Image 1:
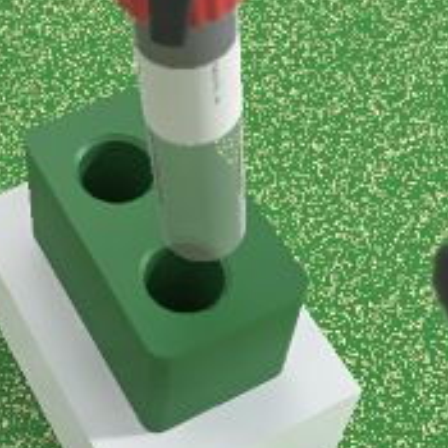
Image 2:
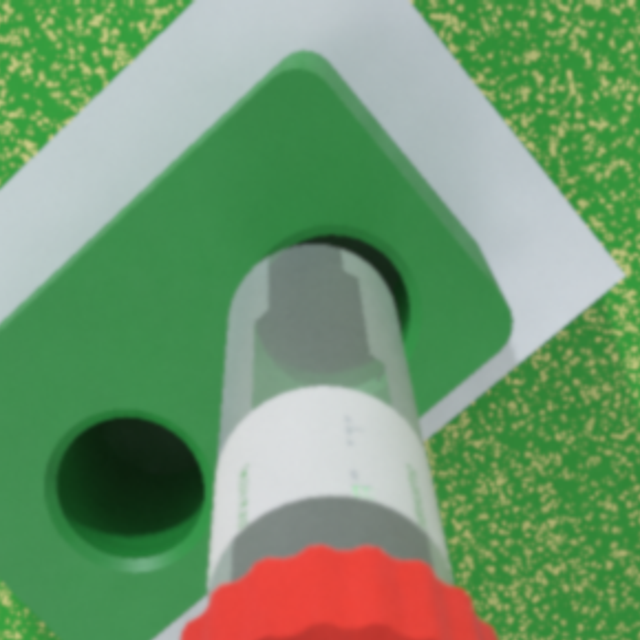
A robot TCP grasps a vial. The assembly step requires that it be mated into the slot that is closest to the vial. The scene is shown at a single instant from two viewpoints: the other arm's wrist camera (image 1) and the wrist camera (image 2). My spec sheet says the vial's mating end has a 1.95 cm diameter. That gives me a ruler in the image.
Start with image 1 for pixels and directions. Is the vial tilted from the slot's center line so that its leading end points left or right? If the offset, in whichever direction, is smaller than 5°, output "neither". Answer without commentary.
right

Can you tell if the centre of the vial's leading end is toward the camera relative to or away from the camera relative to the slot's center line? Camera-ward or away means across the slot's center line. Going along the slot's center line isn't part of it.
away

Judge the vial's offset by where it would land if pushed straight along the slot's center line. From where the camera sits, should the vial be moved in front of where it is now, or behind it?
in front

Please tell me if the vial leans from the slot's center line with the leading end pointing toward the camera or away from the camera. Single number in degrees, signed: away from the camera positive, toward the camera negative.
2
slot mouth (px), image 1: (184,274)
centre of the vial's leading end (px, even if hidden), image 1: (203,227)
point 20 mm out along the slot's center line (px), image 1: (190,230)
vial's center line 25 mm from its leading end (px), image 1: (197,164)
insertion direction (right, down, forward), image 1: [-0.02, 0.54, 0.84]
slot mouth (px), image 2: (332,315)
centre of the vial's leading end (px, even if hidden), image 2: (312,325)
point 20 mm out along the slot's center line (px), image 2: (331,351)
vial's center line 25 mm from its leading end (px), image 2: (318,405)
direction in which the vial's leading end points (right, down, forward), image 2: [-0.04, -0.50, 0.87]
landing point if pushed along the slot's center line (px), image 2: (315,293)
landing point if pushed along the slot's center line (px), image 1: (197,269)

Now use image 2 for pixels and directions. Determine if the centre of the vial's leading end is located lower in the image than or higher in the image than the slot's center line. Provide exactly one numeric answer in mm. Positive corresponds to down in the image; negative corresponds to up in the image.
-2.8

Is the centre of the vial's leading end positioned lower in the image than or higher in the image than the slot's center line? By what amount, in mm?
2.8 mm higher

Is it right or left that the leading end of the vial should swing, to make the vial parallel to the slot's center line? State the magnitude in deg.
2° right

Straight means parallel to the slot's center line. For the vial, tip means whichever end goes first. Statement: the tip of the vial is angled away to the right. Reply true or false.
false
